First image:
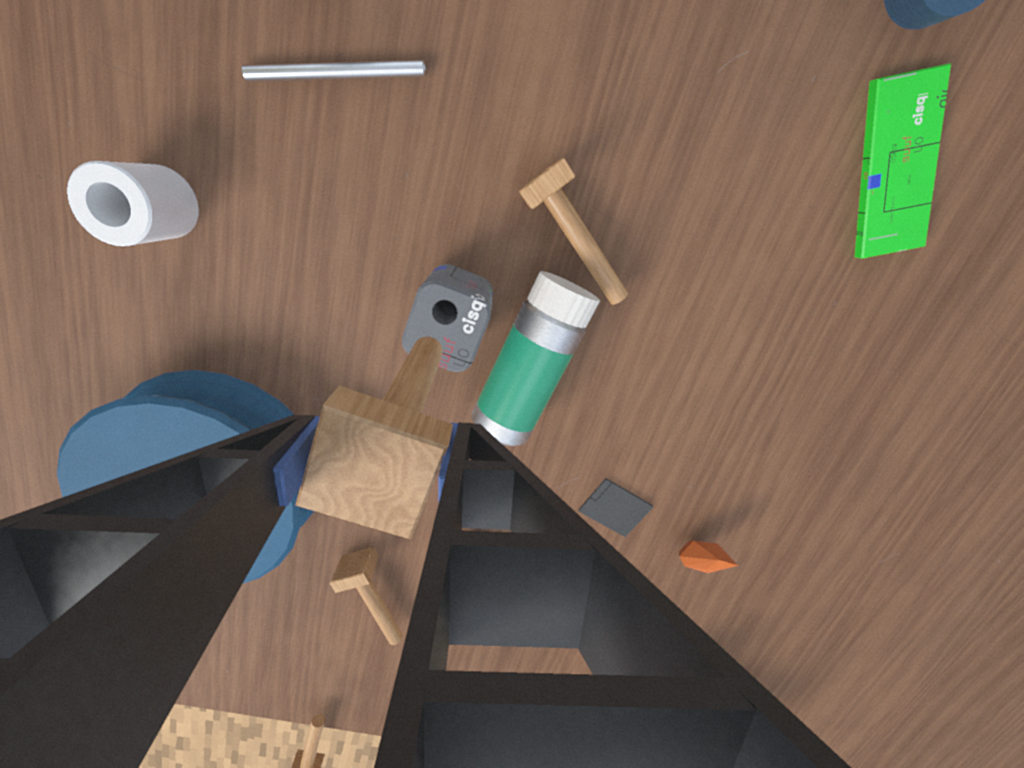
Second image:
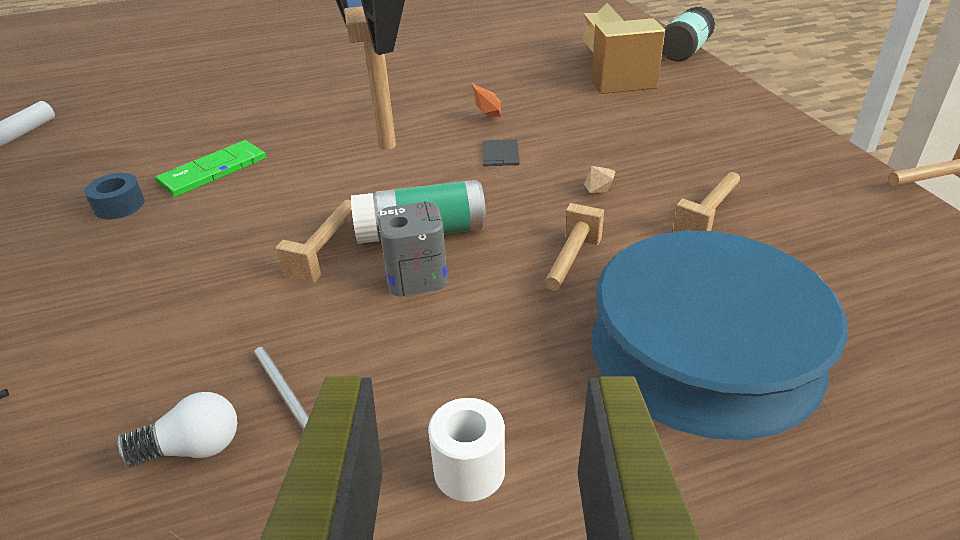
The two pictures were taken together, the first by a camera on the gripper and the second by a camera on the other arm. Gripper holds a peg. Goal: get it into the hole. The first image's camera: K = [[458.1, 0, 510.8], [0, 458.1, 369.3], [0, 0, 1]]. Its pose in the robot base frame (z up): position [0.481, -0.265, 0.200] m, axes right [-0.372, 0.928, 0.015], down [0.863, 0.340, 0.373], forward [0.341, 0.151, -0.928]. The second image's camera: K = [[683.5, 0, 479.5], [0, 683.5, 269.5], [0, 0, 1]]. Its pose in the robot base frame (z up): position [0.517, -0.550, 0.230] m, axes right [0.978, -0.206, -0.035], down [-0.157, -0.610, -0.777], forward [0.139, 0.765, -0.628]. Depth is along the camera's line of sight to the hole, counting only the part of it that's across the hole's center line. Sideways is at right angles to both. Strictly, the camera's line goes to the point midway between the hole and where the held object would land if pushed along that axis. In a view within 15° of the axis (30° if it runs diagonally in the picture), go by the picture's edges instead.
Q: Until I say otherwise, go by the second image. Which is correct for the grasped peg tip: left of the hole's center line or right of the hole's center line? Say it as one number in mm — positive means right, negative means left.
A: -0.5
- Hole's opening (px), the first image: (444,312)
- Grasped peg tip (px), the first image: (427,350)
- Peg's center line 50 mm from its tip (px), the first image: (383,446)
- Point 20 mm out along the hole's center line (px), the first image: (437,328)
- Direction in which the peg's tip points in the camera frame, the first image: [-0.01, -0.37, 0.93]
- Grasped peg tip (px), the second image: (387,145)
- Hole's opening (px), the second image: (398,222)
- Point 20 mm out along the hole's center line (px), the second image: (393,187)
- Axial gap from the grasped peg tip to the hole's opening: 42.5 mm
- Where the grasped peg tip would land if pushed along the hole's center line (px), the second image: (397,221)
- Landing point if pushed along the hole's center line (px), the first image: (446,311)
